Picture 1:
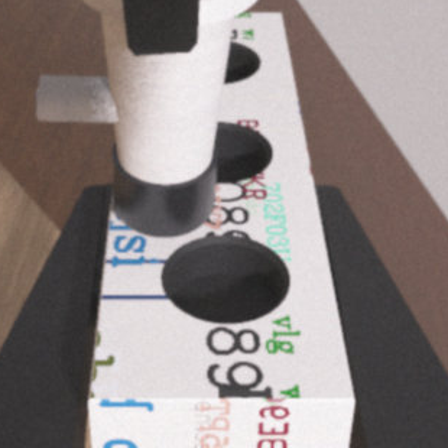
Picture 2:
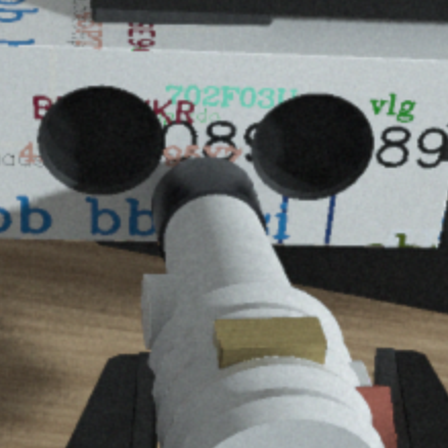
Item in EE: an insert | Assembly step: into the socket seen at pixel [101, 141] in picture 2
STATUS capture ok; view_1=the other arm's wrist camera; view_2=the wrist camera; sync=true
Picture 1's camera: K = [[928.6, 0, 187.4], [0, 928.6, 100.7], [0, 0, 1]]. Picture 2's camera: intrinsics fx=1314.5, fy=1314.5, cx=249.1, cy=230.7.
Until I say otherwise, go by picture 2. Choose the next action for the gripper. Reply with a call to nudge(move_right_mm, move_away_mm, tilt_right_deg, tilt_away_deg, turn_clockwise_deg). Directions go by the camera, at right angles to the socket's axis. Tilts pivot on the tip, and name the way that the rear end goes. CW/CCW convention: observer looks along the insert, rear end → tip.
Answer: nudge(-13.4, -9.4, -5, 1, 0)
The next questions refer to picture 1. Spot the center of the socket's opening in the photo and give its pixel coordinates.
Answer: (219, 151)
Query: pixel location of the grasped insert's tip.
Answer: (163, 203)
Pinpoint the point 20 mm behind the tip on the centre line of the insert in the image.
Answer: (166, 90)
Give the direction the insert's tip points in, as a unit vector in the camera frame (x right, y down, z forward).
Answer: [-0.03, 0.80, 0.59]
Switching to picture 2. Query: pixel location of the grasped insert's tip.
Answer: (203, 200)
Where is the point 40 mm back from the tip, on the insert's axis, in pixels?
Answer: (251, 382)
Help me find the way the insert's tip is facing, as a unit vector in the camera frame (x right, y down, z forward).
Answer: [-0.16, -0.53, 0.83]
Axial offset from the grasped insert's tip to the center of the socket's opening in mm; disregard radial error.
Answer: 0.7 mm
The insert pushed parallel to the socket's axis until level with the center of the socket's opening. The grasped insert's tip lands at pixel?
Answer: (202, 197)
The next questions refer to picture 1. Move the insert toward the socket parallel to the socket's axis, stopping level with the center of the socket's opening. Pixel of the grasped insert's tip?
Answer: (164, 207)
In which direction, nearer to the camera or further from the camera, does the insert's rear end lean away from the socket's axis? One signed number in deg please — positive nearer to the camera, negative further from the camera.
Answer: 4.5
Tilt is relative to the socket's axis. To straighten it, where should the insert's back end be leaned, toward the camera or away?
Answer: It should be leaned away from the camera.
